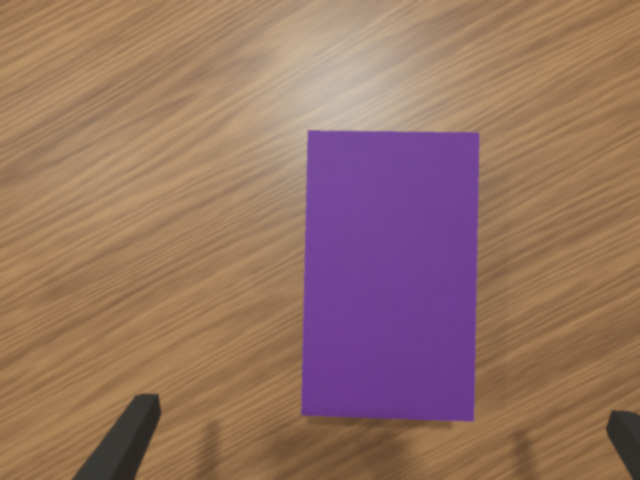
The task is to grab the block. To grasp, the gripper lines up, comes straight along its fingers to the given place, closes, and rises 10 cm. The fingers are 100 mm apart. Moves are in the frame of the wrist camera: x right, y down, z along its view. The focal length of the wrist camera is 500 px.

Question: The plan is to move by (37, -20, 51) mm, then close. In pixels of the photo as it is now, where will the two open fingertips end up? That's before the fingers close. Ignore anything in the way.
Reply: (322, 290) and (631, 299)

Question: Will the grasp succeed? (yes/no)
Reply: no
